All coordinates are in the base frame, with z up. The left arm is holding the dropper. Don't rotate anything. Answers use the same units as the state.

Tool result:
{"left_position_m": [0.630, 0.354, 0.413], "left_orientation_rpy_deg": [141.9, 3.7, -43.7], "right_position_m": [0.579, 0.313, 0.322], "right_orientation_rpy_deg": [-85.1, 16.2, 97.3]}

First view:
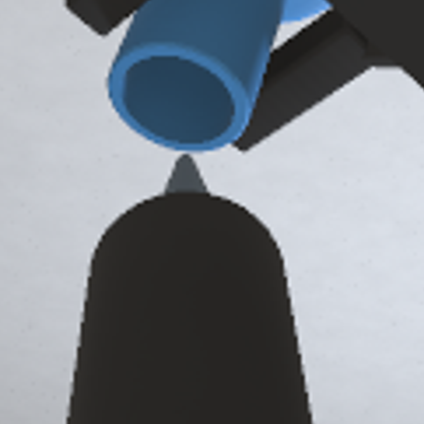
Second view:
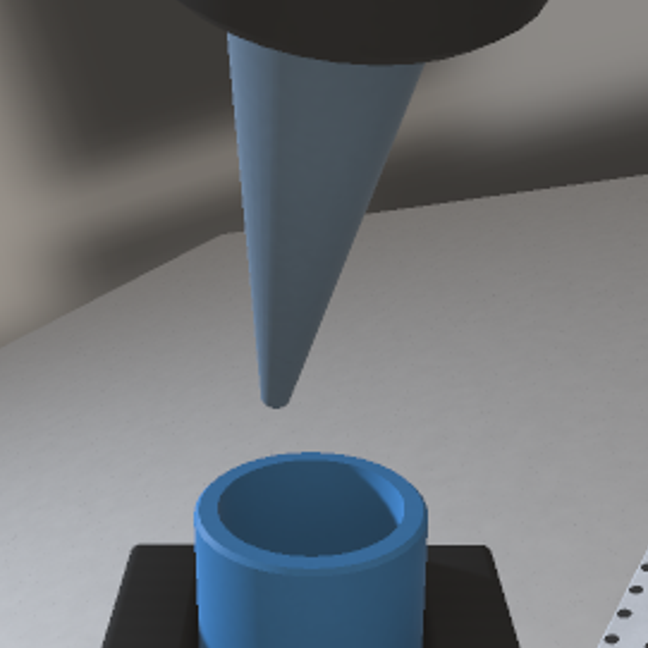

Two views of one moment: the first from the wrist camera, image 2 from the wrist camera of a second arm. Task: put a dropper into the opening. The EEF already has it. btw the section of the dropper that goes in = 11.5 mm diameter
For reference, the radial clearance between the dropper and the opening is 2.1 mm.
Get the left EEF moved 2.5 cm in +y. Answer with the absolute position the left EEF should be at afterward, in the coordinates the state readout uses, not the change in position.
[0.630, 0.379, 0.413]
